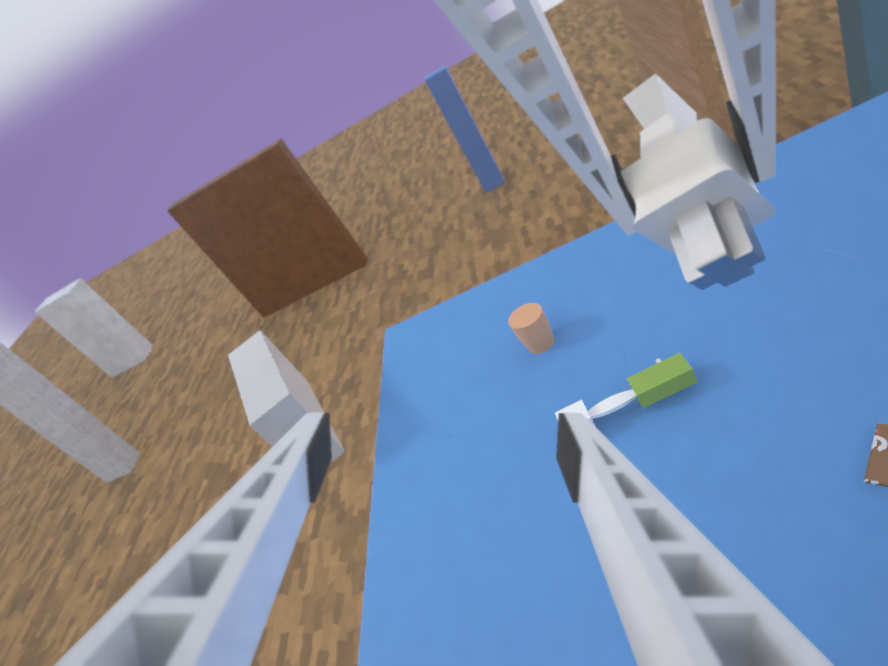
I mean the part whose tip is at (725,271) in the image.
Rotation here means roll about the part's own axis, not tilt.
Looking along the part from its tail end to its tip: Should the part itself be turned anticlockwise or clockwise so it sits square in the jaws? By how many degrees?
Anticlockwise, 16°
